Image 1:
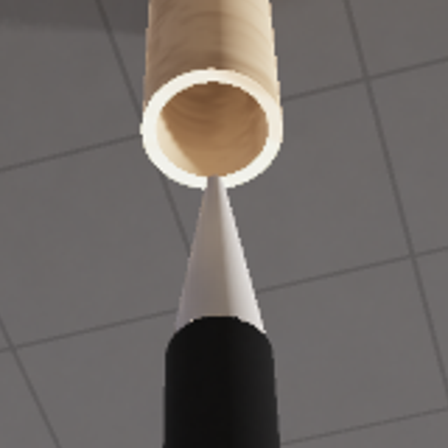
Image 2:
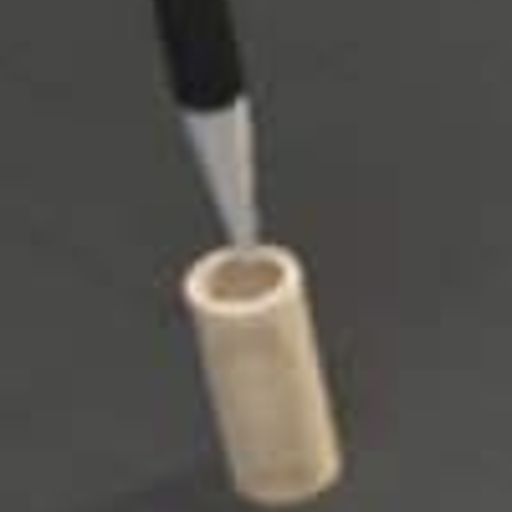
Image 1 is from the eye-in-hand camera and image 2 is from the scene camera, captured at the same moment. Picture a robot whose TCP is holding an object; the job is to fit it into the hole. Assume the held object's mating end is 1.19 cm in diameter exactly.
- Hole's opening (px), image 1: [212, 130]
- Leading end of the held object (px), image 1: [214, 181]
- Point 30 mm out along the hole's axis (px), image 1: [215, 255]
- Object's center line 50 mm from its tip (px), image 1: [221, 430]
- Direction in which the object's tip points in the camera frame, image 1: [-0.01, -0.52, 0.86]
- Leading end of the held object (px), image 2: [248, 261]
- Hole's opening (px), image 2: [242, 279]
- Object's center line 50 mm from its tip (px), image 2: [197, 35]
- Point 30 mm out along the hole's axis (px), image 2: [212, 148]
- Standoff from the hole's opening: 7 mm
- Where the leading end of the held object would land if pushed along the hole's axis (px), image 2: [255, 290]
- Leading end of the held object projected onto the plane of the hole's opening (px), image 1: [214, 156]
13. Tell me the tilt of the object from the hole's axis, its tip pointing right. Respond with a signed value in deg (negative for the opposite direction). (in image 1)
0
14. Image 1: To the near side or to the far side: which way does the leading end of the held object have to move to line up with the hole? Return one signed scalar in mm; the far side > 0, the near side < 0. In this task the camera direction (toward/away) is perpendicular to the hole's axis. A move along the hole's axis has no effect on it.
-5
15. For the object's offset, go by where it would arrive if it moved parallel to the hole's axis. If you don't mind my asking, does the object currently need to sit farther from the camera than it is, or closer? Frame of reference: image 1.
closer
